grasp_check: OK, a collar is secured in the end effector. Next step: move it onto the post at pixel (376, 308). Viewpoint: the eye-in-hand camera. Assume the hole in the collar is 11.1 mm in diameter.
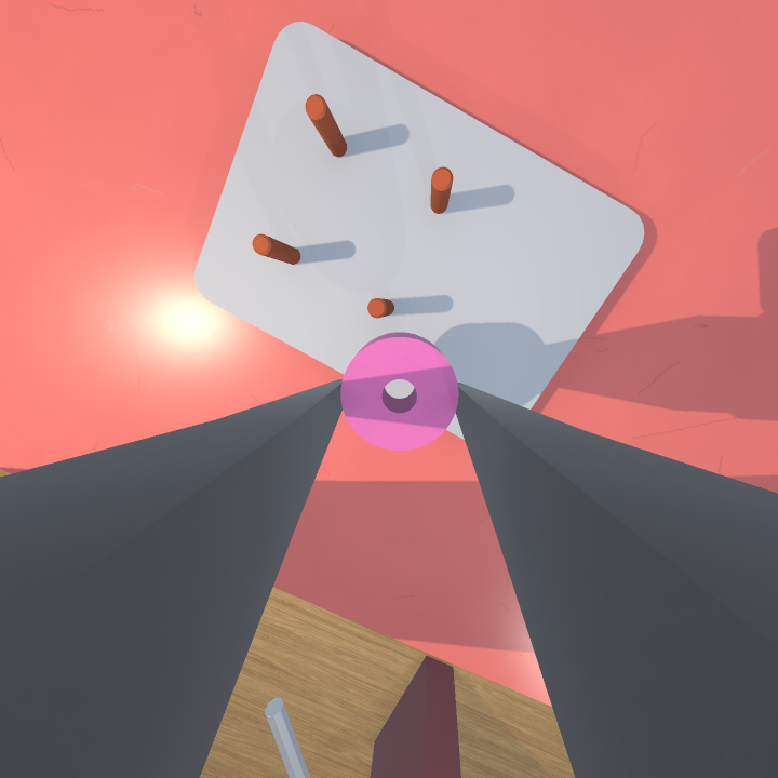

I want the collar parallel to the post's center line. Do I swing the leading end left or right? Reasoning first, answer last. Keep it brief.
Leading end at (399, 383)
10 mm back along its center line: (399, 390)
If it were straight, that would be at (397, 390)
The difference has a component of 2.4 px right
At about 2.99 px/mm, that's 2.4 / 2.99 = 0.8 mm
Its tail end leans asin(0.8 / 10) = 5° that way, so its leading end points left
Answer: right
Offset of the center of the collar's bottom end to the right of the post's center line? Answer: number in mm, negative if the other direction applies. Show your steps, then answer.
Leading end at (399, 383), post at (376, 308)
Gap along the axis ≈ 1.6 mm
Pushed straight on, it lands at (399, 382)
Its miss has a component of 22.7 px right
Scale that way ≈ 2.78 px/mm
Offset = 22.7 / 2.78 = 8.2 mm
Answer: 8.2
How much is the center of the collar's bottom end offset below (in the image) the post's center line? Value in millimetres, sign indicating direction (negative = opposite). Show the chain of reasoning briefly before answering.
Leading end at (399, 383), post at (376, 308)
Gap along the axis ≈ 1.6 mm
Pushed straight on, it lands at (399, 382)
Its miss has a component of 74.5 px toward the bottom of the picture
Scale that way ≈ 2.8 px/mm
Offset = 74.5 / 2.8 = 26.6 mm
Answer: 26.6
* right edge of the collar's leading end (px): (450, 383)
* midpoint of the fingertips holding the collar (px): (399, 389)
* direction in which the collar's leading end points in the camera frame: [0.01, -0.25, 0.97]
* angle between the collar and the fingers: 1°
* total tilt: 5°
